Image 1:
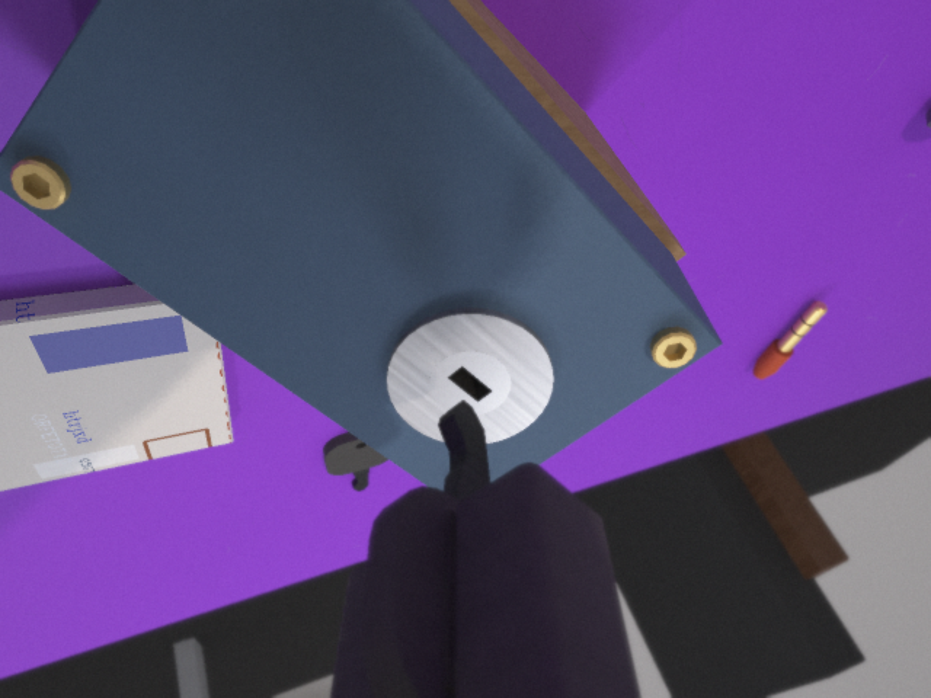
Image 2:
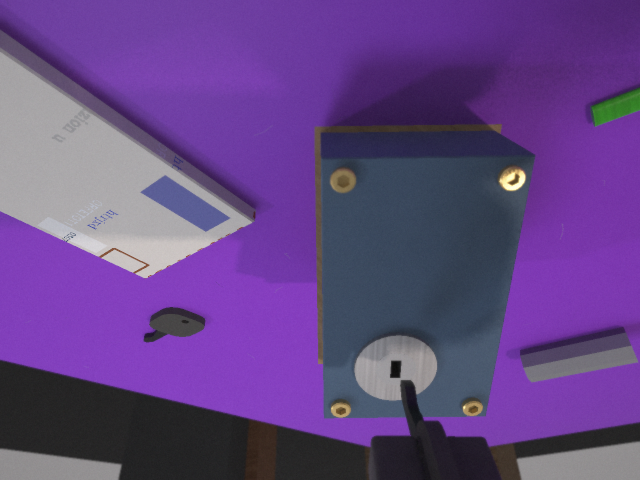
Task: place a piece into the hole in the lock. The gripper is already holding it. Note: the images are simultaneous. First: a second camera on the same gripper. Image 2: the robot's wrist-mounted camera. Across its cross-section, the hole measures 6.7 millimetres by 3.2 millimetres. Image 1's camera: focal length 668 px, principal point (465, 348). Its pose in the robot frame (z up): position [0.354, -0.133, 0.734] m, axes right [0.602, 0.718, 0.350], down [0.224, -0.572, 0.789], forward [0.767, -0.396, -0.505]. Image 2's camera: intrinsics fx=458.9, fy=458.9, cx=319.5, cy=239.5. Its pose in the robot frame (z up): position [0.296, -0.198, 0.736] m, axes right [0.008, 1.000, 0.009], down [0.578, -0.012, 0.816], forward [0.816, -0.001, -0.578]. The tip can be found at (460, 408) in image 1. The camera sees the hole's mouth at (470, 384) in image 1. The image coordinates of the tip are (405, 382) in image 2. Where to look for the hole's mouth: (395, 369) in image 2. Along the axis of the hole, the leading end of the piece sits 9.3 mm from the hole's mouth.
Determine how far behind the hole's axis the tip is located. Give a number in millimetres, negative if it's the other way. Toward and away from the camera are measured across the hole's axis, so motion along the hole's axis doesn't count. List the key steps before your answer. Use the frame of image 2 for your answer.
Image 2: tip at (405, 382), hole at (395, 369)
Image 1: tip at (460, 408), hole at (470, 384)
Let g be the gap along the axis, d the offset away from image 2's camera, and s the offset to the right in image 2
s ≈ 1.9 mm
In image 2 it looks 4.0 mm out along the axis: 0.67 g + 0.75 d - 0.01 s = 4.0
In image 1 it looks -1.4 mm across the axis (right is positive): 0.84 d + 0.55 s = -1.4
Solving: g = 9.3 mm, d = -2.9 mm
=> -2.9
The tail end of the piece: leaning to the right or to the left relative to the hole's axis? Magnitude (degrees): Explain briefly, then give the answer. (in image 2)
Tip at (405, 382)
20 mm back along its center line: (421, 442)
If it were straight, that would be at (419, 440)
The difference has a component of 1.5 px to the right
At about 4.13 px/mm, that's 1.5 / 4.13 = 0.4 mm
Its tail end leans asin(0.4 / 20) = 1° that way, so its tip points to the left
=> 1 deg right
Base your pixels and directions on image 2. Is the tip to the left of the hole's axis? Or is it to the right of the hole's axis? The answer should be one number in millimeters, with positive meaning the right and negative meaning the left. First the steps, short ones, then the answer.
Tip at (405, 382), hole at (395, 369)
Gap along the axis ≈ 9.3 mm
Pushed straight in, it lands at (400, 360)
Its miss has a component of 6.1 px to the right
Scale that way ≈ 3.32 px/mm
Offset = 6.1 / 3.32 = 1.8 mm
=> +1.8
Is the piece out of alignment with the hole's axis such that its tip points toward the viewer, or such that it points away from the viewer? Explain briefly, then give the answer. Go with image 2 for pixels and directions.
If it were straight, the piece would be seen about 43° from end-on
It's seen about 46° from end-on
Its tail end leans 46 - 43 = 3° away from the viewer, so its tip points toward the viewer
=> toward
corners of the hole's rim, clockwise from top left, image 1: (447, 377), (462, 365), (493, 390), (477, 402)
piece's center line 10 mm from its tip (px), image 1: (463, 460)
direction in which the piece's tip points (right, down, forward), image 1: [-0.05, -0.58, 0.81]
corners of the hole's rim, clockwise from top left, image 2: (391, 360), (401, 360), (400, 377), (389, 377)
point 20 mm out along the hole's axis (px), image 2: (407, 420)
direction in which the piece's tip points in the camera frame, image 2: [-0.03, -0.45, 0.89]
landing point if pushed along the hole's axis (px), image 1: (460, 367)
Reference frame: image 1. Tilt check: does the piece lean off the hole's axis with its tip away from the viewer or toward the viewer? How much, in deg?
0 deg
